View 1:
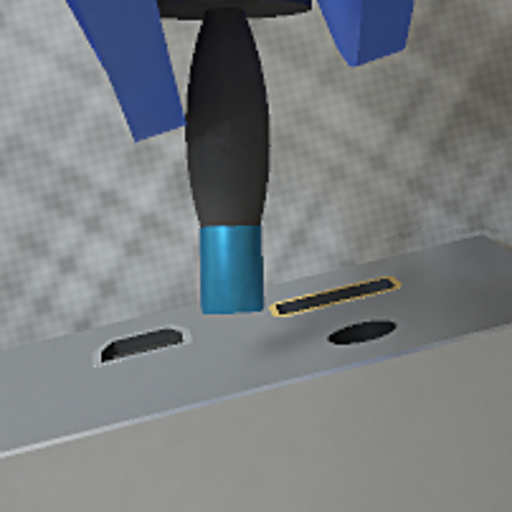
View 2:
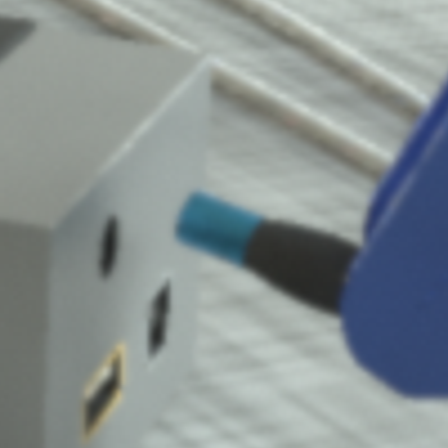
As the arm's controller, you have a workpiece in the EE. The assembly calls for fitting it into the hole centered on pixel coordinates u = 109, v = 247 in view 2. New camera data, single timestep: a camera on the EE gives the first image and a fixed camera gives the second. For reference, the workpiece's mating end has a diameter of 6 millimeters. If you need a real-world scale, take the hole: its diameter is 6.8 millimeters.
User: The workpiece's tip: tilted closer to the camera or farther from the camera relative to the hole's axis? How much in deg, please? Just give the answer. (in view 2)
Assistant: Farther, 7°
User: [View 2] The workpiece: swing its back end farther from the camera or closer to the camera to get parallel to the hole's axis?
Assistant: Farther
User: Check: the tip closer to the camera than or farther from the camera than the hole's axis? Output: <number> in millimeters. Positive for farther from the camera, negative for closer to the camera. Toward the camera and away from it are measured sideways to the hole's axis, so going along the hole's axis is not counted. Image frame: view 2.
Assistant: 10.8
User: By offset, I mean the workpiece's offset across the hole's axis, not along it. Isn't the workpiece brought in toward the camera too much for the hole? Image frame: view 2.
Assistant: No
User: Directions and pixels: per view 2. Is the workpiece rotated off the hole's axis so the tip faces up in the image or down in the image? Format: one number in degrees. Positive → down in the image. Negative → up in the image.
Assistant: -13
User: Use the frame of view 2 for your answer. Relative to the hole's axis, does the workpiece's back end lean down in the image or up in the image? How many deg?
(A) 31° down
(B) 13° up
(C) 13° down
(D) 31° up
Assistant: C
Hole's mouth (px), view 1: (362, 332)
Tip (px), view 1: (232, 311)
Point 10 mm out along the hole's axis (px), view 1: (341, 231)
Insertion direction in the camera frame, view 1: [0.20, 0.98, 0.06]
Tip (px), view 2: (187, 216)
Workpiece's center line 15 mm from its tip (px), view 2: (316, 268)
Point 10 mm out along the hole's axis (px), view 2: (205, 262)
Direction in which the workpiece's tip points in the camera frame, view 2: [-0.91, -0.38, 0.15]
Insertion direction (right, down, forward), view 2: [-0.99, -0.16, 0.05]
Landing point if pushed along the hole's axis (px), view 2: (141, 208)
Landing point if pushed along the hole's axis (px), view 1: (243, 362)
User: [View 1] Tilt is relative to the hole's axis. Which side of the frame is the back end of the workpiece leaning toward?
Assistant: Right
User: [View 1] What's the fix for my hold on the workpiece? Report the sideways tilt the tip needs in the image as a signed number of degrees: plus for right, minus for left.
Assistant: 10°
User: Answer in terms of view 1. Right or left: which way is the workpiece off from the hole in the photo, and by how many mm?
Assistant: Left, 11.6 mm
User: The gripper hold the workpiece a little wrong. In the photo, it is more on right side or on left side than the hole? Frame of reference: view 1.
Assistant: Left side
